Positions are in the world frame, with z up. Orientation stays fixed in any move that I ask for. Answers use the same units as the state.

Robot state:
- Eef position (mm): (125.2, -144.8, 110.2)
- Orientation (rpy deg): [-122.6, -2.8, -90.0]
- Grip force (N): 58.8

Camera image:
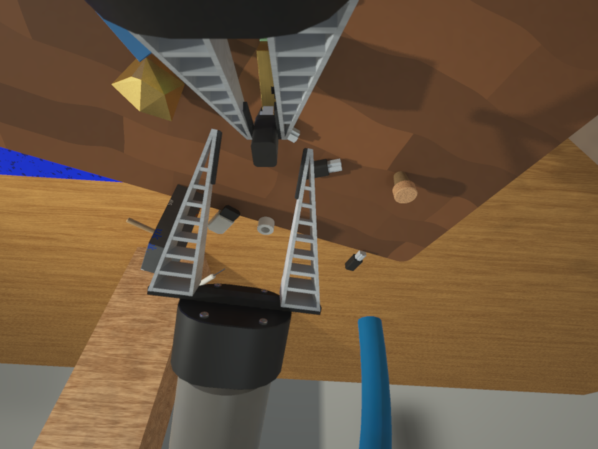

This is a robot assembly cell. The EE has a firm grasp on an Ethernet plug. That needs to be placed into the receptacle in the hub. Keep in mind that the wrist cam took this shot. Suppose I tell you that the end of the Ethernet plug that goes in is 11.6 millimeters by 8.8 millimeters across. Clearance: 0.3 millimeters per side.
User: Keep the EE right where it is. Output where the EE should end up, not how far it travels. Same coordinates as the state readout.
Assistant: (125.2, -144.8, 110.2)

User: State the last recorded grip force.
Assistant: 58.8 N
